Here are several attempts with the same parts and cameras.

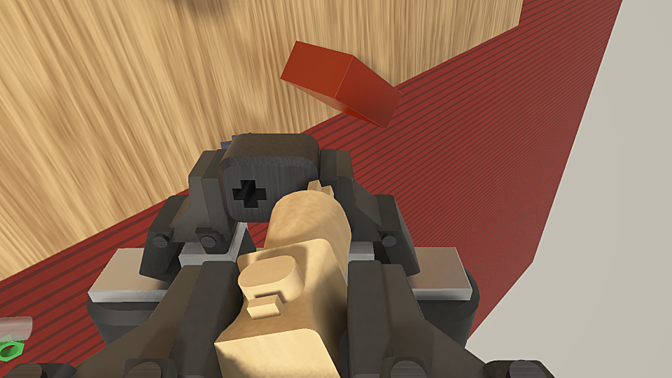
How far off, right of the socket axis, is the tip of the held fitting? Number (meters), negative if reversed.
+0.0188
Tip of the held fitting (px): [318, 192]
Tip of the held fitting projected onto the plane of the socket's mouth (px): [318, 191]
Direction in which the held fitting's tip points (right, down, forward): [0.06, -0.51, 0.86]
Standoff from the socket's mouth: 0.0004 m

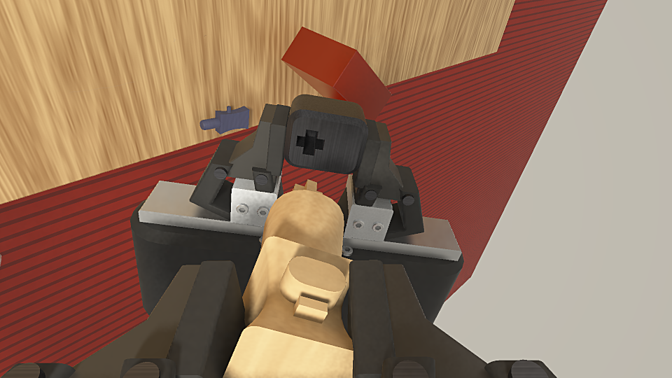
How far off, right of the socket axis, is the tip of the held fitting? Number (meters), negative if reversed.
+0.0002
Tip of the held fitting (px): [307, 191]
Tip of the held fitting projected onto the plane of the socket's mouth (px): [310, 147]
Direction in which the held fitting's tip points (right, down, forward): [-0.01, -0.51, 0.86]
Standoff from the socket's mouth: 0.0293 m

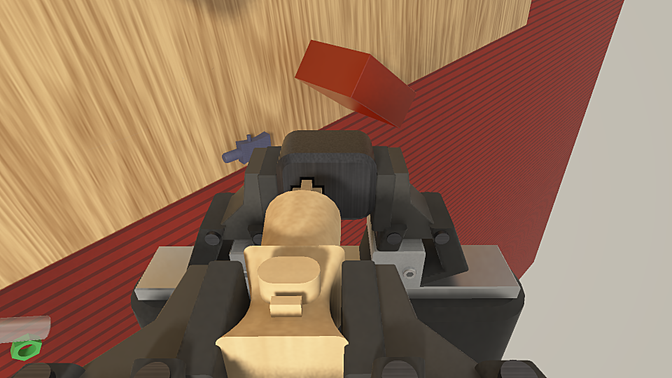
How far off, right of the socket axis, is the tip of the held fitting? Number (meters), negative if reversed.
0.0000
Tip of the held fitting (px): [307, 191]
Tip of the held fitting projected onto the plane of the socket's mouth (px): [307, 191]
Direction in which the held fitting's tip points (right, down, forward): [-0.01, -0.51, 0.86]
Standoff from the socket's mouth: 0.0002 m

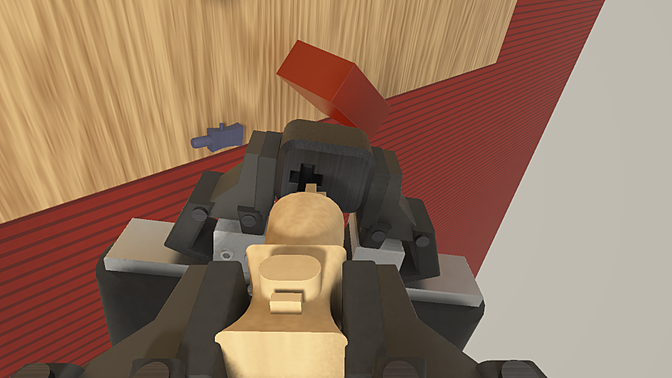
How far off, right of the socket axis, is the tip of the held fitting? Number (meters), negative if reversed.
+0.0019
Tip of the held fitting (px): [311, 195]
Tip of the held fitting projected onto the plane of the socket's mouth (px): [312, 188]
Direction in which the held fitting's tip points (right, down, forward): [0.02, -0.49, 0.87]
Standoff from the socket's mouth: 0.0041 m

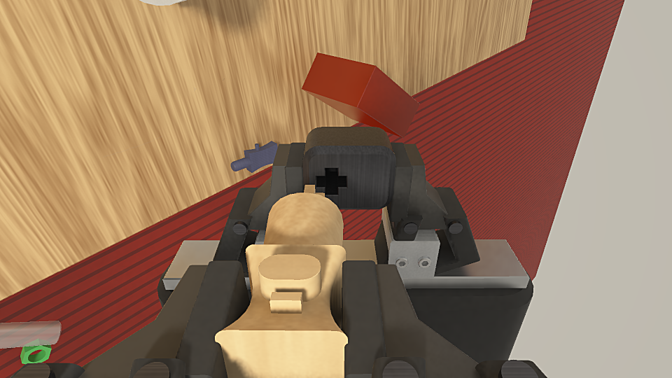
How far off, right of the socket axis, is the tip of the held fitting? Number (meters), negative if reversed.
-0.0059
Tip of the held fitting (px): [310, 196]
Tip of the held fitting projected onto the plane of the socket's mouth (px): [312, 182]
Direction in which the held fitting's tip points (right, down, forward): [0.01, -0.48, 0.88]
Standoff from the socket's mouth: 0.0086 m

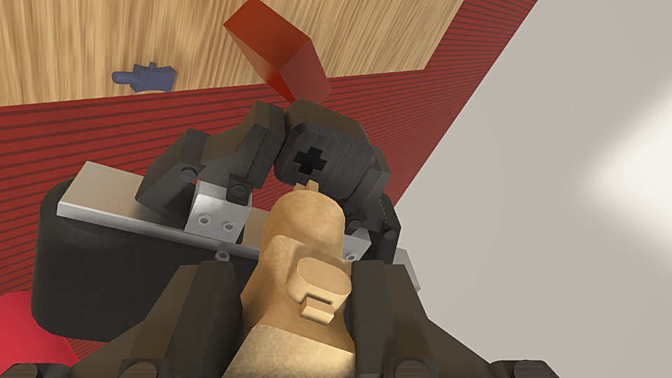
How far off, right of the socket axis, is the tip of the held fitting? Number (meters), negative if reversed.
-0.0022
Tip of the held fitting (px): [307, 191]
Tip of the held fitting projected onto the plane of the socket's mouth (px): [304, 173]
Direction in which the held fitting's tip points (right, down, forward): [-0.01, -0.51, 0.86]
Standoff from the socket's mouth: 0.0096 m

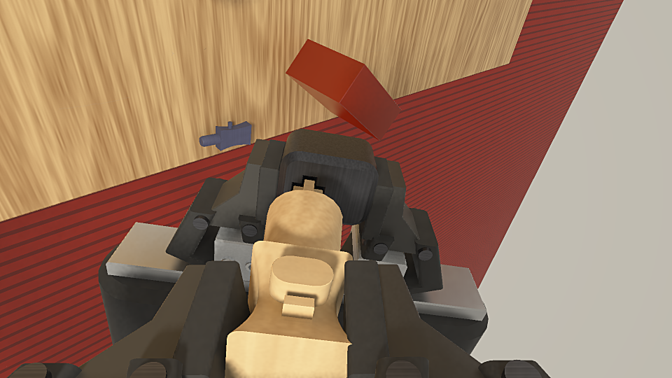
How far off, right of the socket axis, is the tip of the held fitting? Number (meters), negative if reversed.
0.0000
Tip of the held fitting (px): [307, 191]
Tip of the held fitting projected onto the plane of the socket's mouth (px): [307, 189]
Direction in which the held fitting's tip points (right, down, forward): [-0.01, -0.51, 0.86]
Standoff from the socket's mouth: 0.0012 m
